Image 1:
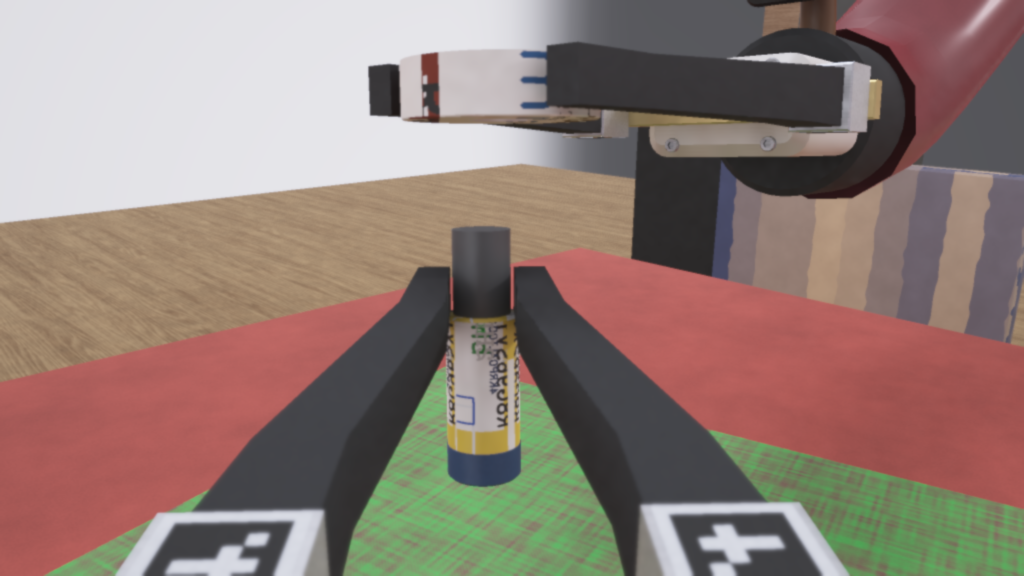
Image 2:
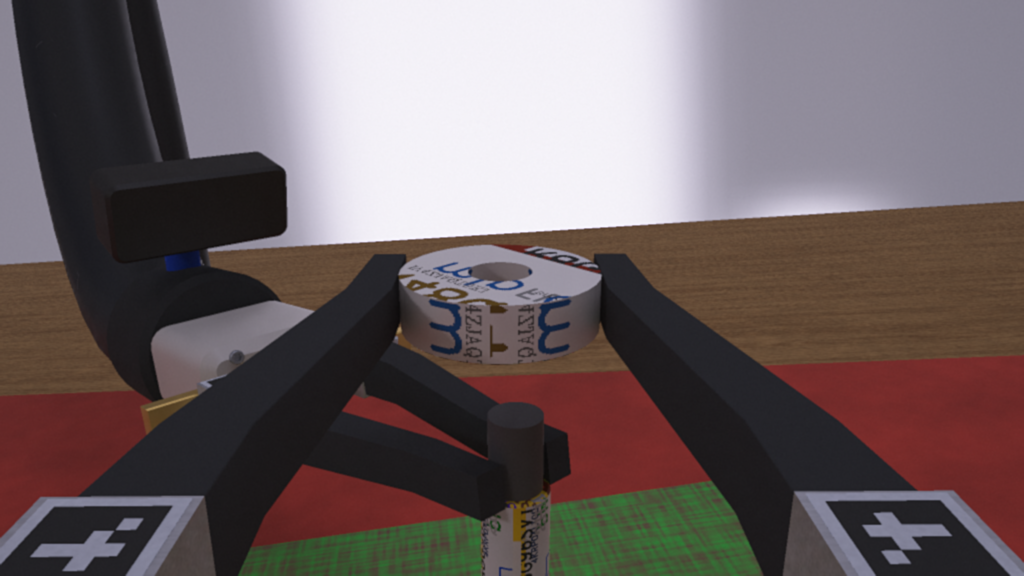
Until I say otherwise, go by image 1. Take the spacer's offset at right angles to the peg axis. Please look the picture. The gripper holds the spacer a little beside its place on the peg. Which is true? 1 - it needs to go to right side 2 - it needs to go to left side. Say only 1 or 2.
2

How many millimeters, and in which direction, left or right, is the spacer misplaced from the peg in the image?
4.8 mm, right
